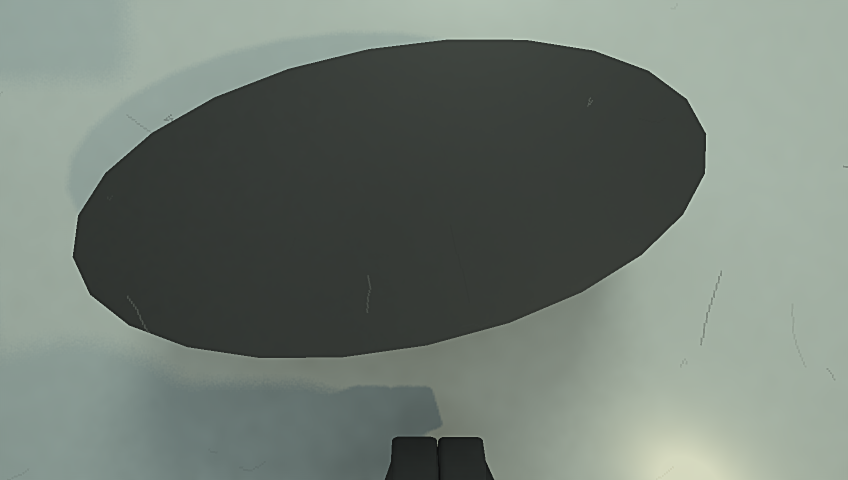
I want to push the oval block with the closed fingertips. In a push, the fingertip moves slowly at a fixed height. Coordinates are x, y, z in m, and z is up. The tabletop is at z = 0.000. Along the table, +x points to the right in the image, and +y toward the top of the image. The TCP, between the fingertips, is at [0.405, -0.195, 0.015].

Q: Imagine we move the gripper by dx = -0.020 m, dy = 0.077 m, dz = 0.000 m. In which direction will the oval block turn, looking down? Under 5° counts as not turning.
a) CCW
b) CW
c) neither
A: b

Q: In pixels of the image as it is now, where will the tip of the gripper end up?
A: [355, 130]

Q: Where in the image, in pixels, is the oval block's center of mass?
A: [399, 209]

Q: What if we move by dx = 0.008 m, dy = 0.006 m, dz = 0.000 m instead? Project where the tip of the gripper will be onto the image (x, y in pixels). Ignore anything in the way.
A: [468, 424]

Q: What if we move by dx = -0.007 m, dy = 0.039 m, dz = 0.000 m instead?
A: [407, 286]
